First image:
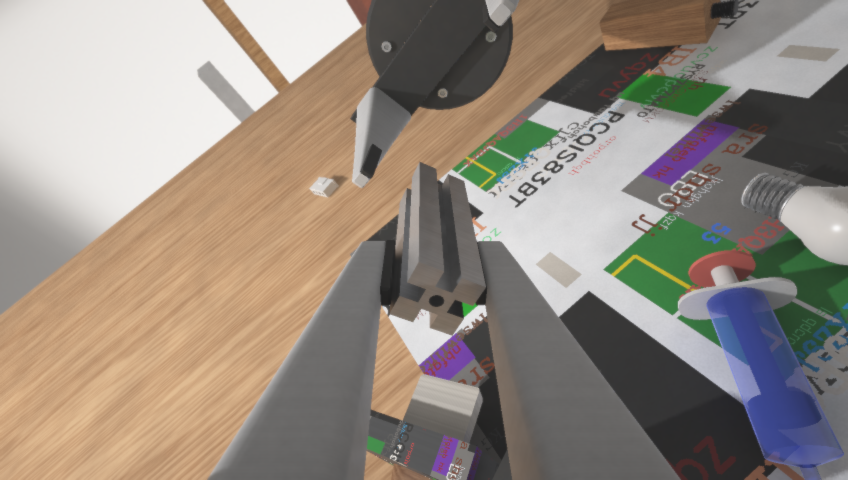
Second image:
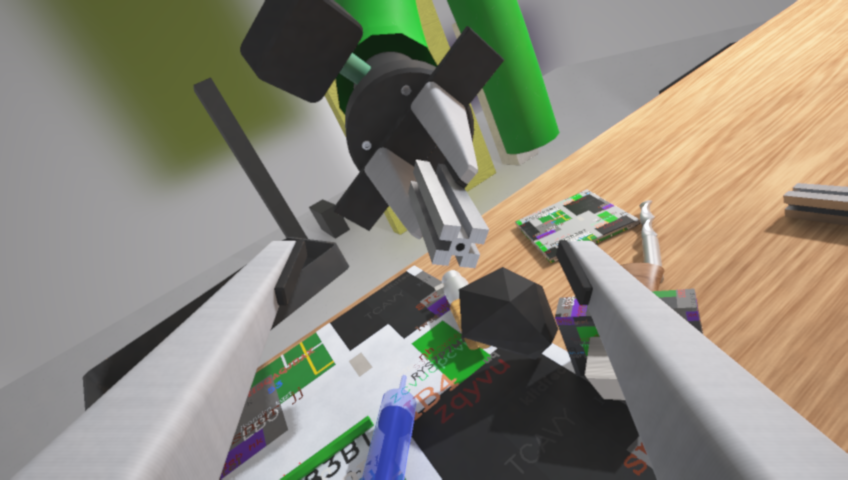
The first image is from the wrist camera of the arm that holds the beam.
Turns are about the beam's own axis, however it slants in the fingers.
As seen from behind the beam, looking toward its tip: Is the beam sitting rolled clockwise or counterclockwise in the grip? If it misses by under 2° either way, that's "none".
clockwise

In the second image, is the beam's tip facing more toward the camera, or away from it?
toward

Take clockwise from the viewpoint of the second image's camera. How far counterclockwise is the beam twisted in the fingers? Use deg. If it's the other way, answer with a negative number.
+25

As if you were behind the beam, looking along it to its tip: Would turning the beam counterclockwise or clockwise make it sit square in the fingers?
counterclockwise

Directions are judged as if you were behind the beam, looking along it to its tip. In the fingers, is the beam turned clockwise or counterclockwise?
clockwise
